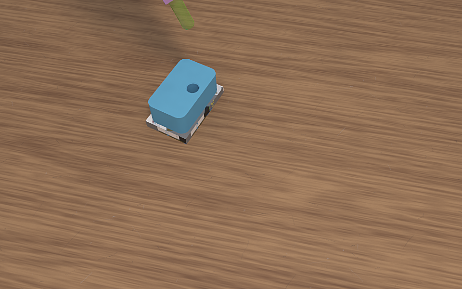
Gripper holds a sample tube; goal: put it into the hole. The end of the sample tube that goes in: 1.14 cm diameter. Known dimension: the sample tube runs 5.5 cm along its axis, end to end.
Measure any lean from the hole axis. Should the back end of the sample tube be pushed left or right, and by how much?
Right, 17.3°
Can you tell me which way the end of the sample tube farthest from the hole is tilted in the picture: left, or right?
Left
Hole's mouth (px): (192, 87)
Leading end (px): (188, 25)
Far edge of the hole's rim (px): (192, 83)
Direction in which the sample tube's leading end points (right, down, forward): [0.33, 0.53, 0.78]
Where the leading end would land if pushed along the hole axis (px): (197, 87)
